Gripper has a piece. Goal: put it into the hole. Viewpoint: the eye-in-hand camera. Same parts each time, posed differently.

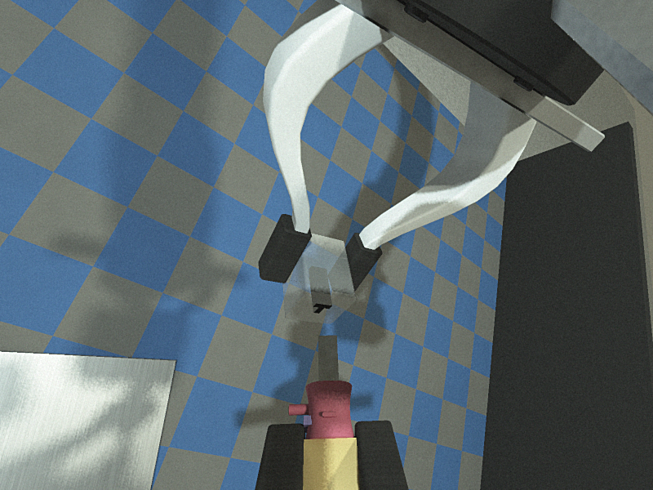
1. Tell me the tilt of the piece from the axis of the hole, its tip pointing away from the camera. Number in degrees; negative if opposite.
3
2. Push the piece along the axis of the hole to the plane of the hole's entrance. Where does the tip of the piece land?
(323, 306)

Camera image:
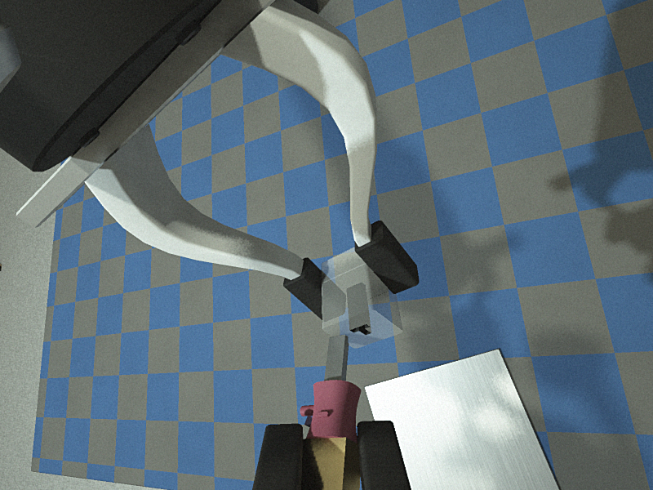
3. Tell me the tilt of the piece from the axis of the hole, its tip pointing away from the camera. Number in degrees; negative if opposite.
1
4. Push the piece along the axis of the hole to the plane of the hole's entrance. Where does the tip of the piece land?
(341, 337)

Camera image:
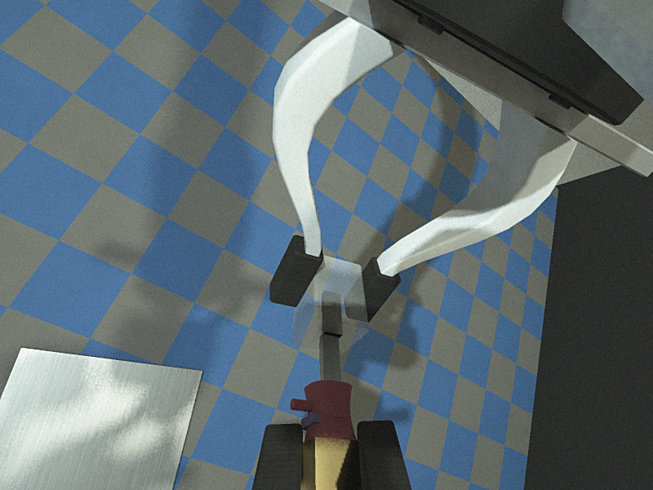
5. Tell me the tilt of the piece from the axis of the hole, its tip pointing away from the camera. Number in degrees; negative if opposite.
0
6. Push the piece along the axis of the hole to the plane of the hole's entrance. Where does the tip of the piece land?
(326, 337)
